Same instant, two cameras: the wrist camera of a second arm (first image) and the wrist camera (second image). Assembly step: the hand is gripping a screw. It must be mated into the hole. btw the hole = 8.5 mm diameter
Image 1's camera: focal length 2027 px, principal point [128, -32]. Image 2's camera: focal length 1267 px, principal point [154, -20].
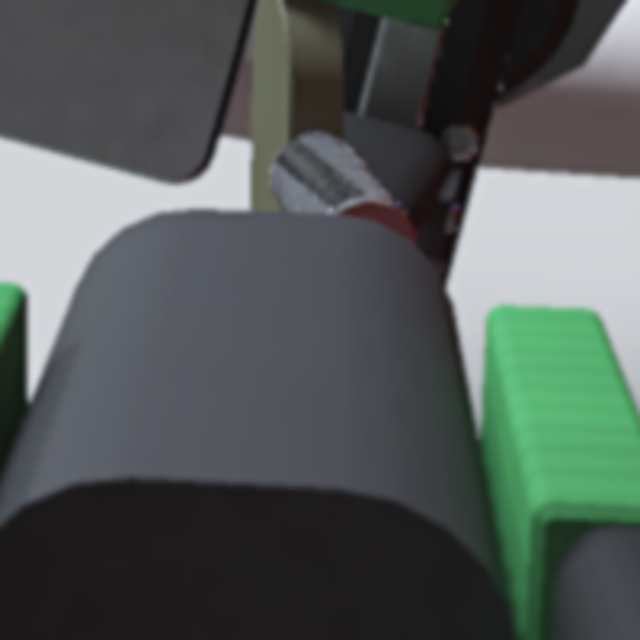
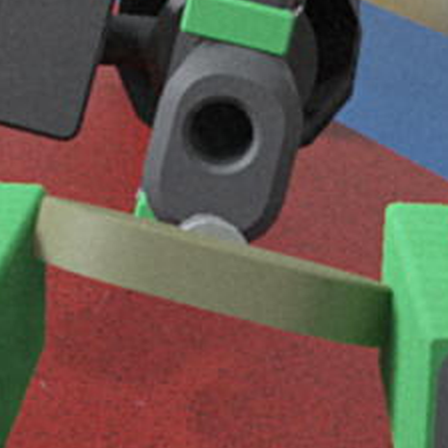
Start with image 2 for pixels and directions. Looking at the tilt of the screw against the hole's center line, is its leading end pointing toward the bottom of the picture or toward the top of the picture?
Down
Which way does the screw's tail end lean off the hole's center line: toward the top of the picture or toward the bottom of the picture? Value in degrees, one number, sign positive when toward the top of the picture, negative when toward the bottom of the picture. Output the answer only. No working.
10
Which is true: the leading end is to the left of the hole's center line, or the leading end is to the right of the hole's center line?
Left
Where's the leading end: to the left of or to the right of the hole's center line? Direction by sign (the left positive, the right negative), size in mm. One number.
1.0
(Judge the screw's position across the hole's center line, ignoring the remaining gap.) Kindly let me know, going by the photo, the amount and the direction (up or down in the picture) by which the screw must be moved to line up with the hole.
Up, 9.6 mm
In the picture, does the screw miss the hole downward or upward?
It misses downward in the picture.
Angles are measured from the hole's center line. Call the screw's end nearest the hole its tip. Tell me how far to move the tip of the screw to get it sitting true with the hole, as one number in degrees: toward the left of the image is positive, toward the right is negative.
-3°
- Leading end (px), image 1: [367, 247]
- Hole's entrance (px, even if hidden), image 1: [226, 328]
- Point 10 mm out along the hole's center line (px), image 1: [233, 280]
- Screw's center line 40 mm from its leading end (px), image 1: [280, 128]
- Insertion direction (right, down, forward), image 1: [-0.10, 0.16, -0.98]
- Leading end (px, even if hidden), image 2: [205, 251]
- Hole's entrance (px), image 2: [221, 134]
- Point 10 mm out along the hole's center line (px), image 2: [218, 145]
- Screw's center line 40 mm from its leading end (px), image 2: [213, 274]
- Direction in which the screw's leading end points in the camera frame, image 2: [0.02, 0.17, 0.99]
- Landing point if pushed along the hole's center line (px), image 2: [212, 209]
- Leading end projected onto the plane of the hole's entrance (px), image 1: [373, 354]
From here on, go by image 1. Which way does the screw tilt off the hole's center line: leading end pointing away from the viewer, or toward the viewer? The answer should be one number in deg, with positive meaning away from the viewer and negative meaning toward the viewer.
-1
